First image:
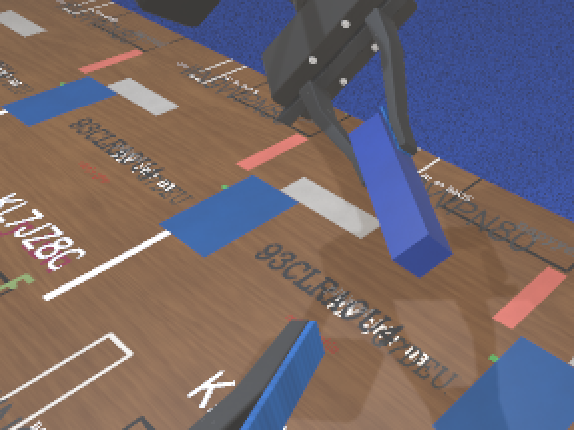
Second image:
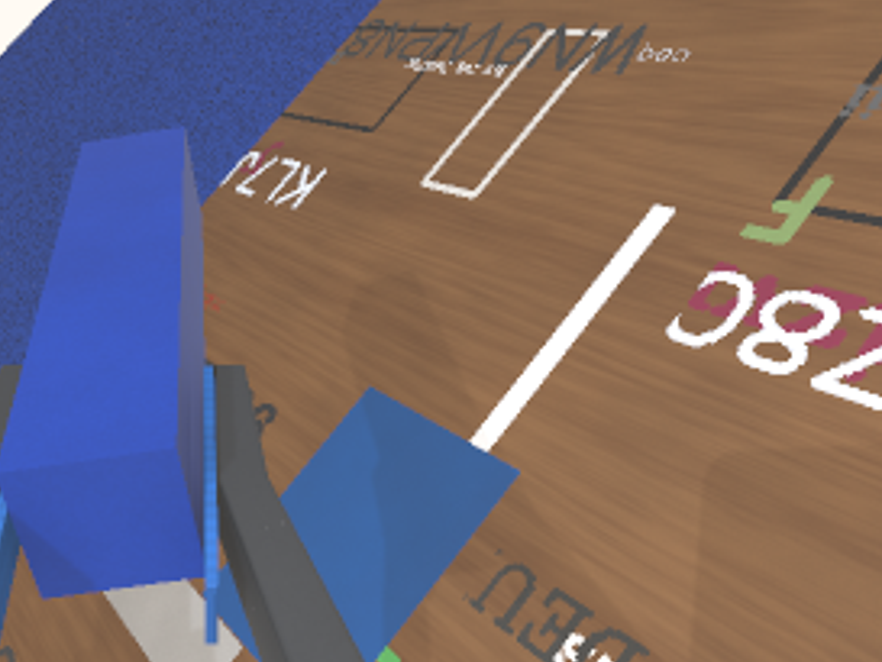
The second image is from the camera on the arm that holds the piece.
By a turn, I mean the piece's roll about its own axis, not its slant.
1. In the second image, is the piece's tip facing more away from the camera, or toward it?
away
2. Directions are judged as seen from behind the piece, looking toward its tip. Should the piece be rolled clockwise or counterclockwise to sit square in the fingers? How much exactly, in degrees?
10° clockwise
